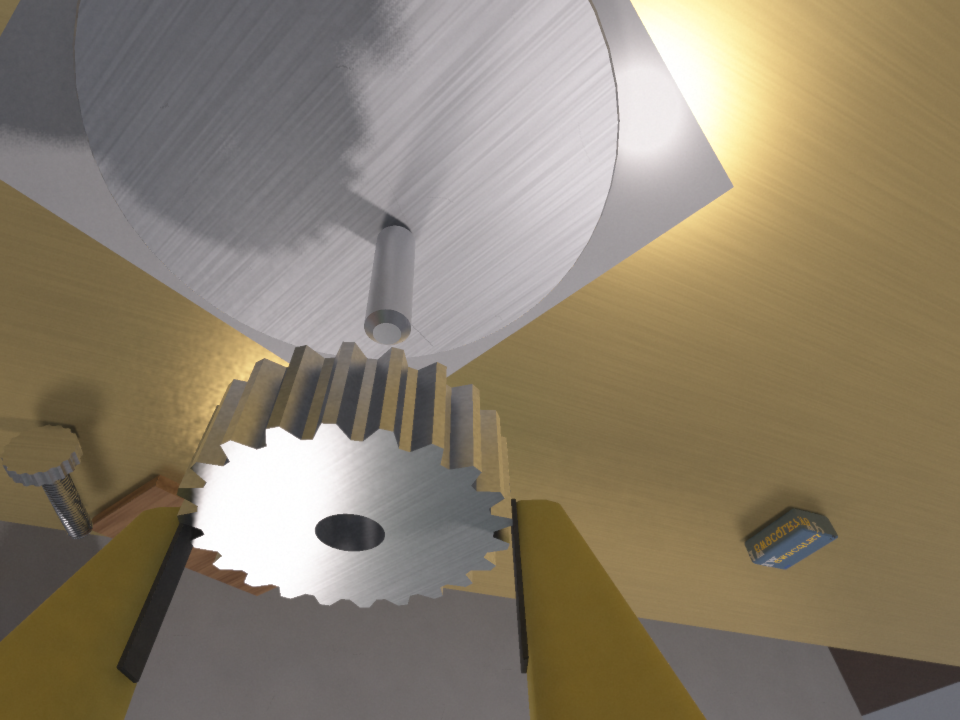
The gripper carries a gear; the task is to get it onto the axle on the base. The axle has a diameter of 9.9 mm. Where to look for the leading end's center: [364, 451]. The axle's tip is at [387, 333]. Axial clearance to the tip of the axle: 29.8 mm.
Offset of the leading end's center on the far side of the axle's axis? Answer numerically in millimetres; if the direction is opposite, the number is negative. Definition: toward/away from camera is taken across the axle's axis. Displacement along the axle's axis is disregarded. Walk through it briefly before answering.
Leading end at [364, 451], axle at [387, 333]
Gap along the axis ≈ 29.8 mm
Pushed straight on, it lands at [377, 338]
Its miss has a component of 5.4 px further from the camera
Scale that way ≈ 3.61 px/mm
Offset = 5.4 / 3.61 = 1.5 mm
Final answer: 1.5
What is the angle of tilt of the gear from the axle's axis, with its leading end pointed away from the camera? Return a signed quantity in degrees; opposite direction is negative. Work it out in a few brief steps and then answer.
If it were straight, the gear would be seen about 53° from end-on
It's seen about 52° from end-on
Its tail end leans 53 - 52 = 1° nearer to the camera, so its leading end points further from the camera
Final answer: 1
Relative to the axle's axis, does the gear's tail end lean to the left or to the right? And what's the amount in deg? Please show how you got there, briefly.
Leading end at [364, 451]
10 mm back along its center line: [355, 501]
If it were straight, that would be at [358, 502]
The difference has a component of 2.8 px to the left
At about 6.47 px/mm, that's 2.8 / 6.47 = 0.4 mm
Its tail end leans asin(0.4 / 10) = 2° that way, so its leading end points to the right
Final answer: 2° left
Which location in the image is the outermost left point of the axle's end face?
[372, 332]
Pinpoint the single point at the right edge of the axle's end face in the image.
[401, 335]
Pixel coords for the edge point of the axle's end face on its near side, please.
[388, 323]
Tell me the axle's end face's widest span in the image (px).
28
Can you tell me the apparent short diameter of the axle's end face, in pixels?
21
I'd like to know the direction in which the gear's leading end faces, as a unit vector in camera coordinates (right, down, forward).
[-0.02, -0.66, 0.75]
